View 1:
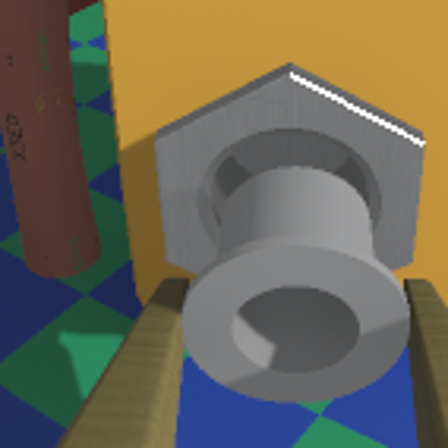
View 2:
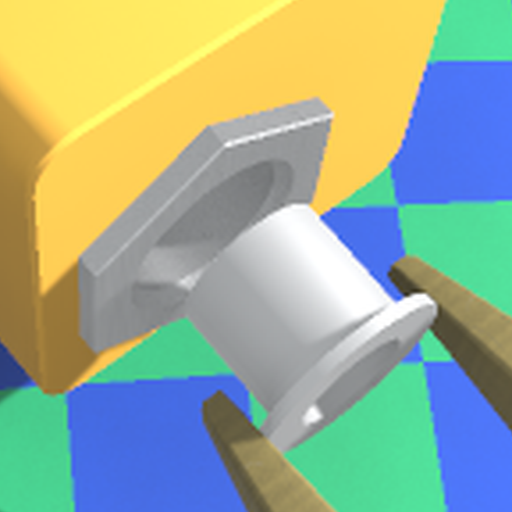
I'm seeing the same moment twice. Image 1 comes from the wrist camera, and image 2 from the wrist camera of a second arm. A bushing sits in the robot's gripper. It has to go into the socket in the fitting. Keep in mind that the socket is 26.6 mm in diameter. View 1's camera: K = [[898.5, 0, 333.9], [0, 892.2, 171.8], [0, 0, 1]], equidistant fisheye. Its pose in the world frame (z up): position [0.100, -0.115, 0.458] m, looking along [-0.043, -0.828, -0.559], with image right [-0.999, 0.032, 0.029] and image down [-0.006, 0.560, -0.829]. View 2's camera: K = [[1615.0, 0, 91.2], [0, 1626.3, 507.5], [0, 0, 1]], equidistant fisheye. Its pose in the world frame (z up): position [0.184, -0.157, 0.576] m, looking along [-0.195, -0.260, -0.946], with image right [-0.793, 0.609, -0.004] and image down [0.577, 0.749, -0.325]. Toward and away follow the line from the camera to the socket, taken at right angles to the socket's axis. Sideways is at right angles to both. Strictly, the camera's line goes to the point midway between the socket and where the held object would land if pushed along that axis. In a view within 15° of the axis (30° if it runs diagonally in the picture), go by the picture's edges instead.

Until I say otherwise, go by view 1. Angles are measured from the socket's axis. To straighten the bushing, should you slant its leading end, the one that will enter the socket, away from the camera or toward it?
away
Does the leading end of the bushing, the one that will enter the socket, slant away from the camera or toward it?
toward
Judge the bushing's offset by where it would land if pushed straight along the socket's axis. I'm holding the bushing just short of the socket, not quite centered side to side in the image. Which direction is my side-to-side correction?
Leftward.
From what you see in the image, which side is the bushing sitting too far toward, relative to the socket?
The right
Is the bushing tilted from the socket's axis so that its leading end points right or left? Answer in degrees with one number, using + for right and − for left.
0
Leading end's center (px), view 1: (295, 226)
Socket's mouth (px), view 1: (289, 206)
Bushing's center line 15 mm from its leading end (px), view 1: (295, 291)
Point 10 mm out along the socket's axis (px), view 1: (288, 244)
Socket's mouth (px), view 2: (213, 236)
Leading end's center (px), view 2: (247, 261)
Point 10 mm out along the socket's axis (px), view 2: (257, 285)
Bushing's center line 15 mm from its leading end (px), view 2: (314, 338)
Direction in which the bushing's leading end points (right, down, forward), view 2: [-0.61, -0.76, 0.22]
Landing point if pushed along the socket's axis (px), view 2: (219, 230)
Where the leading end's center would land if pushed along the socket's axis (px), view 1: (295, 203)
